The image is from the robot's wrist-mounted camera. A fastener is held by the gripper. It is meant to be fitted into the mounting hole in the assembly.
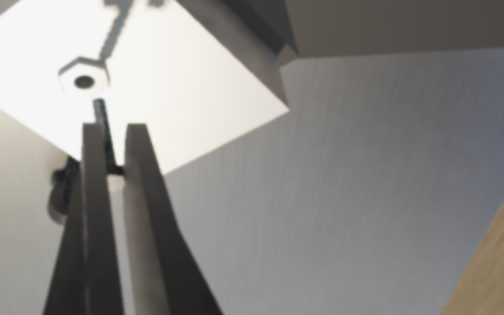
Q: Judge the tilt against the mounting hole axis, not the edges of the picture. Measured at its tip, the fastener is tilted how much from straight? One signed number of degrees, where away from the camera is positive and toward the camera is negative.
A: +3°
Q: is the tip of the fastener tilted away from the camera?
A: yes
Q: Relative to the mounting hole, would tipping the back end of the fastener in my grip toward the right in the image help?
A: No
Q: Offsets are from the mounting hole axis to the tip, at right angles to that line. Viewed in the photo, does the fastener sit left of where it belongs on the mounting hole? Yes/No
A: No
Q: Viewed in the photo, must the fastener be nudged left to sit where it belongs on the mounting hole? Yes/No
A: Yes
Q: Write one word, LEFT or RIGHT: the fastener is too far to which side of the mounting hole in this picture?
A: RIGHT
